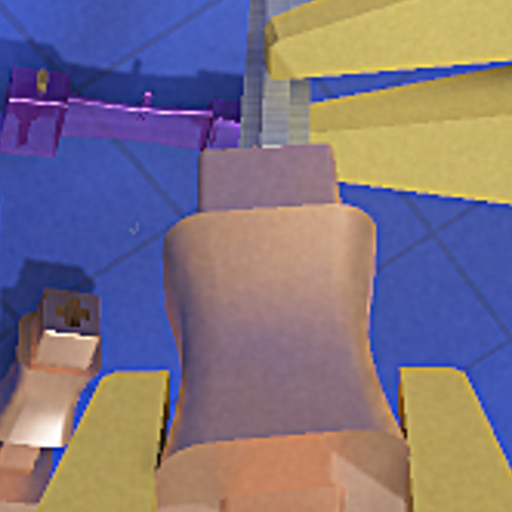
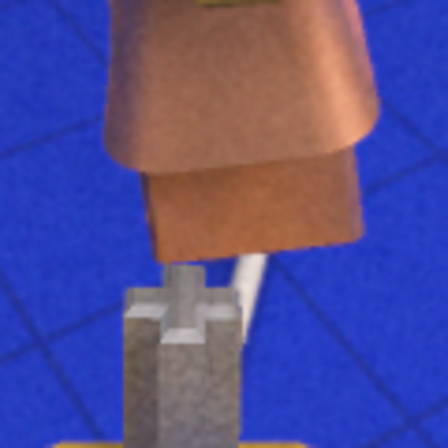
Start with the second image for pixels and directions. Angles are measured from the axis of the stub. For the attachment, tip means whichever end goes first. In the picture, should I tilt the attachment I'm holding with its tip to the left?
Yes

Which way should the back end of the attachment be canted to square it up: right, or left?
It should be canted right.

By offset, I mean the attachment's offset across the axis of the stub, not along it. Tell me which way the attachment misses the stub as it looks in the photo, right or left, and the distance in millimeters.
Right, 5 millimeters

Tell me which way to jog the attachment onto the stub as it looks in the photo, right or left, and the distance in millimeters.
Left, 5 millimeters

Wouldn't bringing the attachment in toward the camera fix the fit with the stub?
Yes

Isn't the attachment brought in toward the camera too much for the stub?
No

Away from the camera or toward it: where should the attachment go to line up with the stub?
Toward it

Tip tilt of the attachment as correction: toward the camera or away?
As correction, the tip should be tilted 4.5° toward the camera.

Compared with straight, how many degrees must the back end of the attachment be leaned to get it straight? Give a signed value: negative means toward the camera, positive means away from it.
+4.5°
